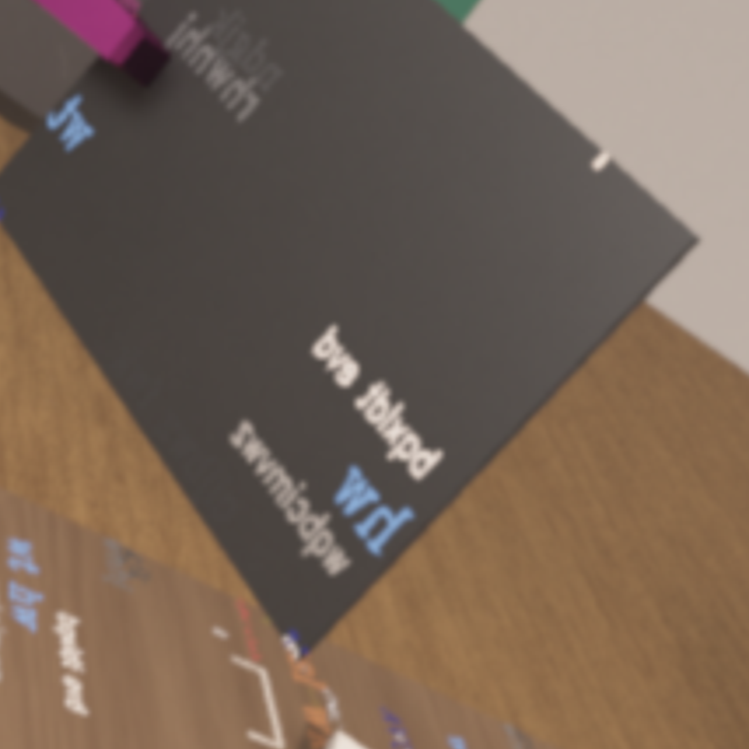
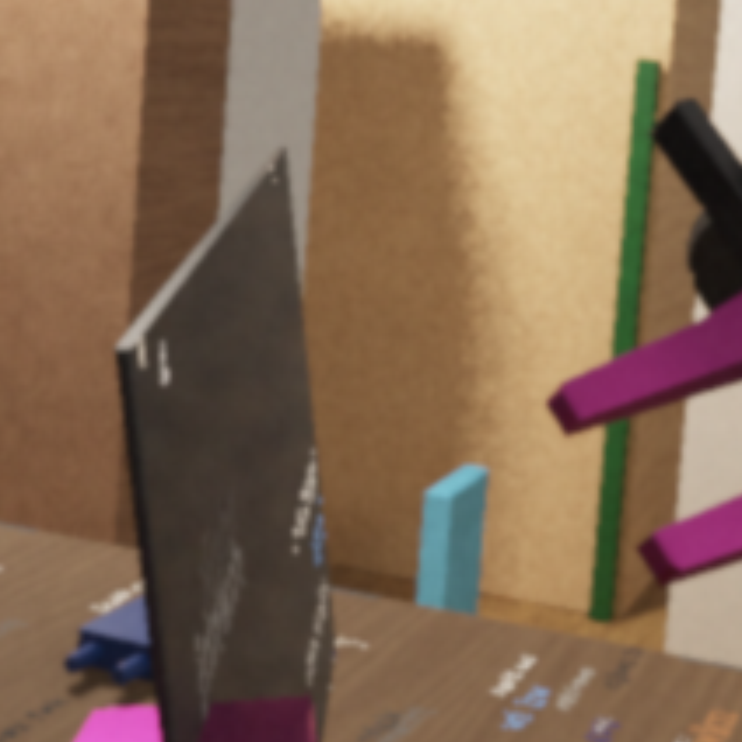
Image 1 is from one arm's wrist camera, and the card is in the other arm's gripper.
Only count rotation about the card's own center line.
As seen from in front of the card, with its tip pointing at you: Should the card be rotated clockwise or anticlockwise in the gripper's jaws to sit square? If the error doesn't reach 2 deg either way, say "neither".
neither
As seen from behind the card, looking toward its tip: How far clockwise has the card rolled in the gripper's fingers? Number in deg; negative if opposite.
0
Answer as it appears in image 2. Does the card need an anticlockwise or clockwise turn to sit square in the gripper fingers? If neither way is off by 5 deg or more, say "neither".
neither
